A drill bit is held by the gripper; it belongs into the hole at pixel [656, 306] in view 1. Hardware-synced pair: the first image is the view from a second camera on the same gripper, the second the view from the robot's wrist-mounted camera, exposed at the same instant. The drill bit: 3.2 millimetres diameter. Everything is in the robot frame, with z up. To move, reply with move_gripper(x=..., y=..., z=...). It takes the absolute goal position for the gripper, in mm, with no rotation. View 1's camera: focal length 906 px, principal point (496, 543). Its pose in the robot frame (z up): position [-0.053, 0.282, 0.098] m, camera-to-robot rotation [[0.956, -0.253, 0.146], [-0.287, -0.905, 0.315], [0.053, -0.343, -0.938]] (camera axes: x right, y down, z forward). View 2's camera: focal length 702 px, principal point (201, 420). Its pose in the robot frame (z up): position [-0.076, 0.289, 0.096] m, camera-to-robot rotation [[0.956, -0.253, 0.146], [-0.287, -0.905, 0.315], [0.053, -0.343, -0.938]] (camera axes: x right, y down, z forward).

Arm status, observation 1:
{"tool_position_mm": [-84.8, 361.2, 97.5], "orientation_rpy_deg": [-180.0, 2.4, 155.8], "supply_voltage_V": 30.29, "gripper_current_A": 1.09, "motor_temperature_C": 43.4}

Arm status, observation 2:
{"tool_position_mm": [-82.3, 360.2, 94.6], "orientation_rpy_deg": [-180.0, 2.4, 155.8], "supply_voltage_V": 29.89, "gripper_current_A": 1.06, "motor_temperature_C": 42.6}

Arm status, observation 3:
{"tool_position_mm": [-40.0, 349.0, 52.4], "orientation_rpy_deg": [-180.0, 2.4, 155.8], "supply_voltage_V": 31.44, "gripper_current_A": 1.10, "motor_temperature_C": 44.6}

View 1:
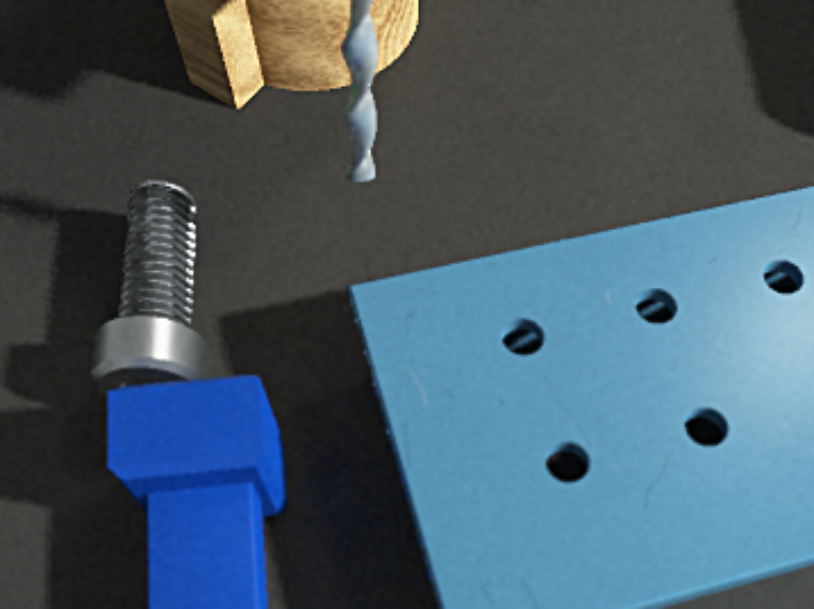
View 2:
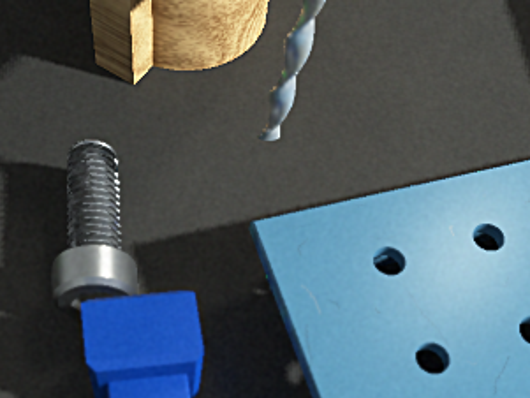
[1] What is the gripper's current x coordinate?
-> -40.0
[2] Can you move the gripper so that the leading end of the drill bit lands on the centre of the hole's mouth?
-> move_gripper(x=-11.6, y=330.4, z=44.8)
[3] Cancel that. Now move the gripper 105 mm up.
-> move_gripper(x=-40.0, y=349.0, z=157.4)
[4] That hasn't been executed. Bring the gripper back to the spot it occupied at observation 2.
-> move_gripper(x=-82.3, y=360.2, z=94.6)
